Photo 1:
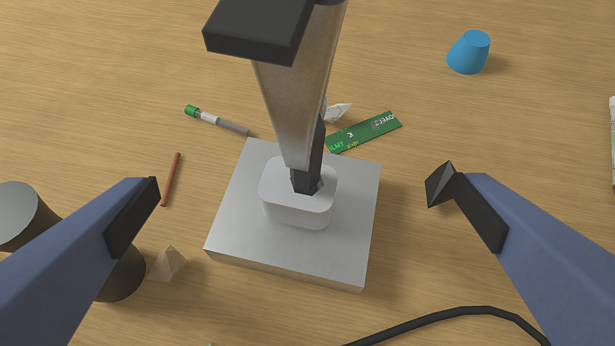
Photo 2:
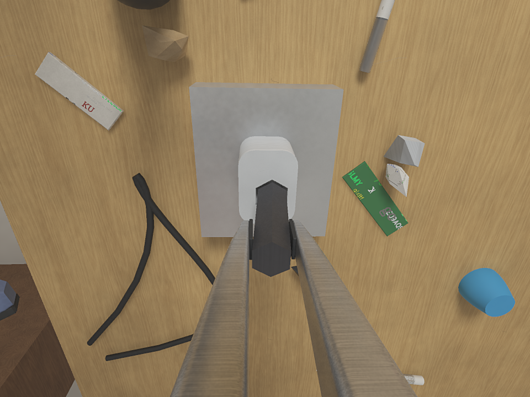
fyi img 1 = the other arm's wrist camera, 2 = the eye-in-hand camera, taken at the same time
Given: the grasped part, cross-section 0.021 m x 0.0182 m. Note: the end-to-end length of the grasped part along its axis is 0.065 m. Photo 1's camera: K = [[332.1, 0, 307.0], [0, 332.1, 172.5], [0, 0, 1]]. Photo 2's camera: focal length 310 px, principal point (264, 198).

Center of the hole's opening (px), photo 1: (307, 181)
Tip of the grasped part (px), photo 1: (304, 178)
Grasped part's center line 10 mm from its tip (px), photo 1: (304, 171)
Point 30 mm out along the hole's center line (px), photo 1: (307, 158)
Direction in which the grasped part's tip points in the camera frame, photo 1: [-0.02, 0.44, 0.90]
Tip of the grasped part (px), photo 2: (271, 196)
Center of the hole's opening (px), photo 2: (271, 196)
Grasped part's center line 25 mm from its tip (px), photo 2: (271, 216)
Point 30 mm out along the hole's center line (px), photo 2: (274, 219)
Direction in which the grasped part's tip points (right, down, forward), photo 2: [0.02, -0.47, 0.88]
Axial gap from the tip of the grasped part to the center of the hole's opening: 4 mm
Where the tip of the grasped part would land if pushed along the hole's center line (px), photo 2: (271, 194)
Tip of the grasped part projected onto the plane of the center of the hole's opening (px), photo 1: (304, 180)
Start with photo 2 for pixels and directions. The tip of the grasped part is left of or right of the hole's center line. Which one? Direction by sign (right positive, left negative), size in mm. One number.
0
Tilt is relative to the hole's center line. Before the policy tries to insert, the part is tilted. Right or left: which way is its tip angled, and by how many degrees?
Right, 4 degrees
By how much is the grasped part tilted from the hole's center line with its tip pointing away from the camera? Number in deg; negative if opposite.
-1
